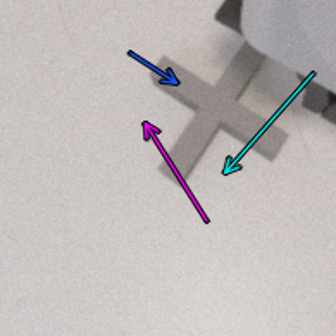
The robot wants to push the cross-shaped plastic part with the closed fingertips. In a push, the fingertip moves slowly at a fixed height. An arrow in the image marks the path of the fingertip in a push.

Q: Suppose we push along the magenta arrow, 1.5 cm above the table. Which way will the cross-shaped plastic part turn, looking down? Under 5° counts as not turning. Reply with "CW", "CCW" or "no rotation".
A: CW

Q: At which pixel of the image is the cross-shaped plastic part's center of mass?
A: (217, 108)

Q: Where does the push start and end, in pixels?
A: From (207, 221) to (145, 123)
